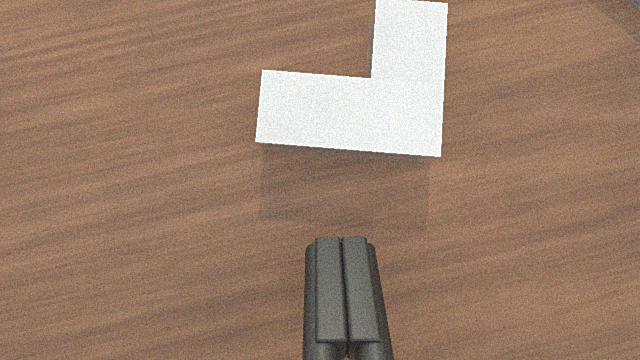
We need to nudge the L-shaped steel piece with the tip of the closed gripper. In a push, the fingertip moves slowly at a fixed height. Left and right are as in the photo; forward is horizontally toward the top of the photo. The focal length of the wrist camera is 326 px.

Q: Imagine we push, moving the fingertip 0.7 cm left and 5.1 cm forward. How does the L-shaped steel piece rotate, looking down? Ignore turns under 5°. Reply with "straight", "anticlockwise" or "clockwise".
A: clockwise
